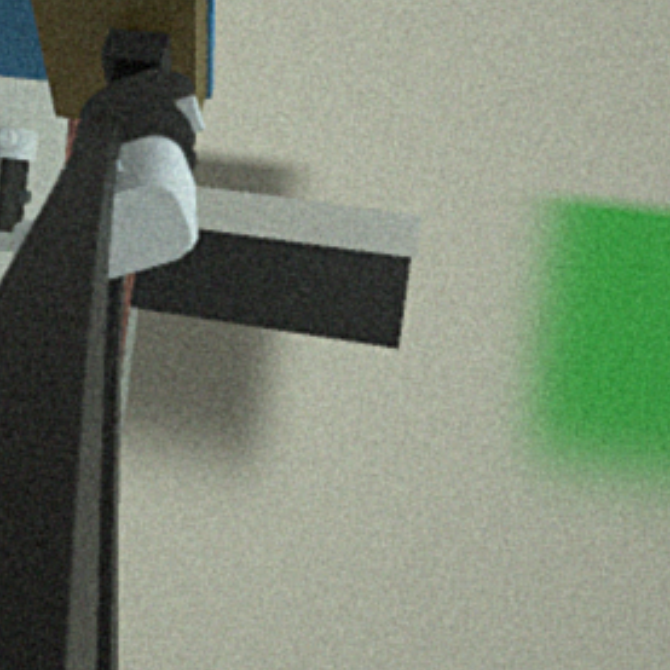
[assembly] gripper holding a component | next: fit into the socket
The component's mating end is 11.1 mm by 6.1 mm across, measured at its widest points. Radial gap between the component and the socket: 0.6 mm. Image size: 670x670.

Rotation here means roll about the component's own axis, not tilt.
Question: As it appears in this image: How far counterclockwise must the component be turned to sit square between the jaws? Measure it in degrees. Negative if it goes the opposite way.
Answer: -19
